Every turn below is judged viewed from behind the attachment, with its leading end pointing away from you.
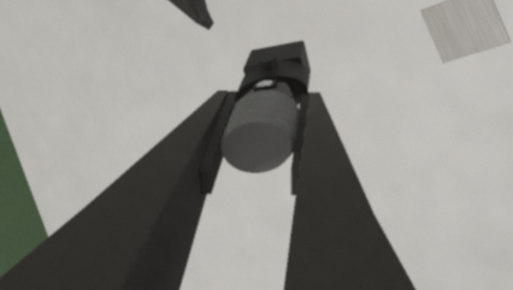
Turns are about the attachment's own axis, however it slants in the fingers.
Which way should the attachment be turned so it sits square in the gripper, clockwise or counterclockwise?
Clockwise
